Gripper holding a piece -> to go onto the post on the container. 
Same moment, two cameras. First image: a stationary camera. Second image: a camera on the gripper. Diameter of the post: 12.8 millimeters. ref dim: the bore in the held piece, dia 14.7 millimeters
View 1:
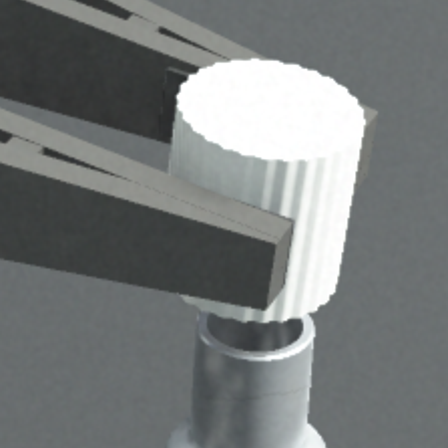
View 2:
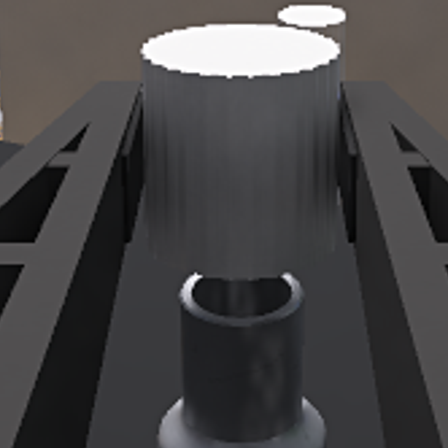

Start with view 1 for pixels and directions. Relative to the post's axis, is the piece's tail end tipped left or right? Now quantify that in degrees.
Right, 4°

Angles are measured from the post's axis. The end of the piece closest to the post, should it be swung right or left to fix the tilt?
It should be swung right.

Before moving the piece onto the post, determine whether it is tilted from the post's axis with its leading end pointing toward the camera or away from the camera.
Away

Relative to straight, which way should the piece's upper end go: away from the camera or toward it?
Its upper end should go away from the camera.
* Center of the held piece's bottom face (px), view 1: (246, 268)
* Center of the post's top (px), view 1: (255, 324)
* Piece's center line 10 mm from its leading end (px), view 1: (258, 190)
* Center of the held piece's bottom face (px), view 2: (241, 239)
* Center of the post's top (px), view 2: (241, 291)
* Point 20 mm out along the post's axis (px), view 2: (240, 111)
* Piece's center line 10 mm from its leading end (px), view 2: (241, 145)
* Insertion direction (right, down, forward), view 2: [0.00, 0.95, 0.31]
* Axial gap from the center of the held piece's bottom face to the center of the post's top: 6.7 mm
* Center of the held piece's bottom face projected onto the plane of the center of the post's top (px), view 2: (241, 297)
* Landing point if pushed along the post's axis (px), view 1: (243, 321)

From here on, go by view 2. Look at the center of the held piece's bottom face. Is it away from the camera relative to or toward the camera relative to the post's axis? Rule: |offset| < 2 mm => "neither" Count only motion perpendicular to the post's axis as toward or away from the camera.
neither

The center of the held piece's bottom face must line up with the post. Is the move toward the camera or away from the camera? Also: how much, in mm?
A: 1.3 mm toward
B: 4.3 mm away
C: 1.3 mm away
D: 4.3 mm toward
C

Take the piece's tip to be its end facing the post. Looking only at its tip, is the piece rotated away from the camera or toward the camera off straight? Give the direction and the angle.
Toward the camera, 5°

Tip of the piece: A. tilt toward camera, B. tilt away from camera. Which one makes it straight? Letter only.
B

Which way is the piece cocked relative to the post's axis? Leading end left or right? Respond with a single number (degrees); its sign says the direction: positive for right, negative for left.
0
